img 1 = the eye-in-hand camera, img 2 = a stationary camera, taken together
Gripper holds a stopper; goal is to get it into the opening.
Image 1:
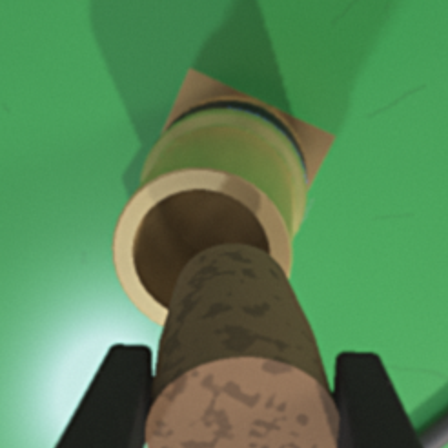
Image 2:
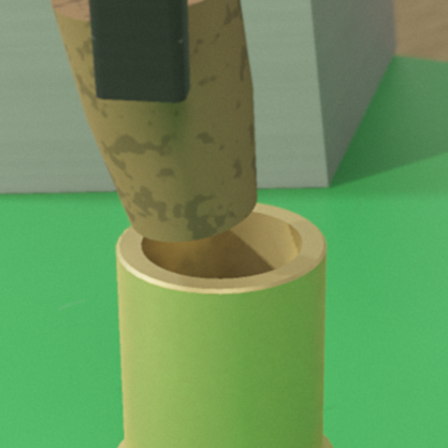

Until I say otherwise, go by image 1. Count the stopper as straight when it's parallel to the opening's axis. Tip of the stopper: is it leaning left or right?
Left.
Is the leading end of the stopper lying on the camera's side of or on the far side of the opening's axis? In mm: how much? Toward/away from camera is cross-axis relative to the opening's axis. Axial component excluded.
1.5 mm to the far side
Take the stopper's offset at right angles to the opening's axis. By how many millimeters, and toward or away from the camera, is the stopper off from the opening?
1.5 mm away from the camera.
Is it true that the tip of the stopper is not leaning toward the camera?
No
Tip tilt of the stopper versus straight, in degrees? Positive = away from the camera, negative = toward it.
-7°
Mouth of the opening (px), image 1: (200, 256)
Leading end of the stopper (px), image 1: (232, 293)
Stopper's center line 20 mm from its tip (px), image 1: (238, 374)
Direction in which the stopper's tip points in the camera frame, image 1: [-0.01, -0.48, 0.88]
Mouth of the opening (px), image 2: (222, 242)
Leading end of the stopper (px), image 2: (193, 207)
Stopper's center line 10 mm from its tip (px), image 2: (179, 140)
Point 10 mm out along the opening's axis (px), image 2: (221, 175)
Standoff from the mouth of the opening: 7.7 mm
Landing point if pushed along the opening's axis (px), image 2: (194, 259)
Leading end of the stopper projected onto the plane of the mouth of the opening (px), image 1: (236, 275)
